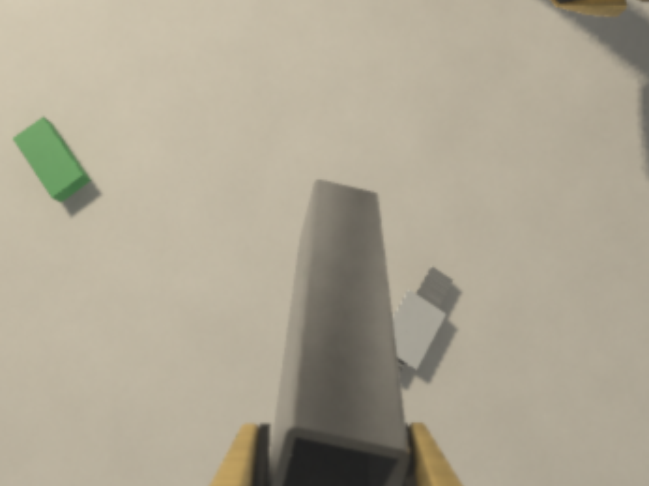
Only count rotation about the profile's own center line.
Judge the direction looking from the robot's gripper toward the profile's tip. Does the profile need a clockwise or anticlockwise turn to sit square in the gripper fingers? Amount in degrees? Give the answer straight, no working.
anticlockwise, 12 deg
